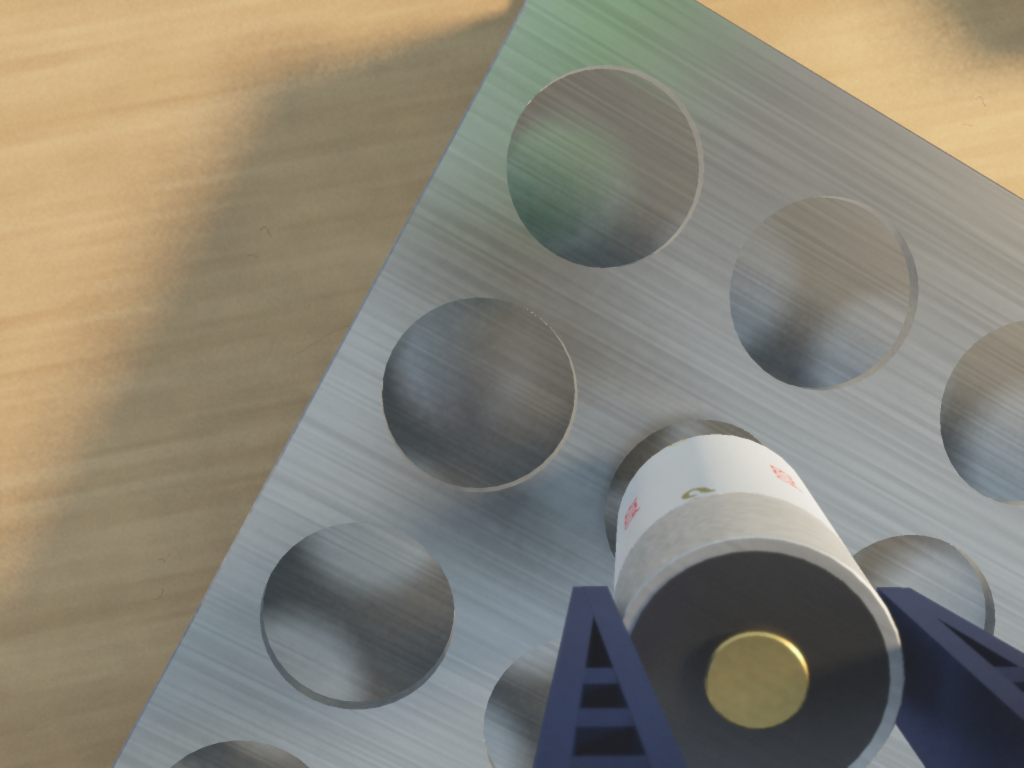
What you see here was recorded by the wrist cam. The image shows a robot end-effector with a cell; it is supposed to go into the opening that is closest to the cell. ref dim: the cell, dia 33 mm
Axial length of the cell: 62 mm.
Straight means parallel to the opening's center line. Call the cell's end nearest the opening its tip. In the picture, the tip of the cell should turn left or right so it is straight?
left
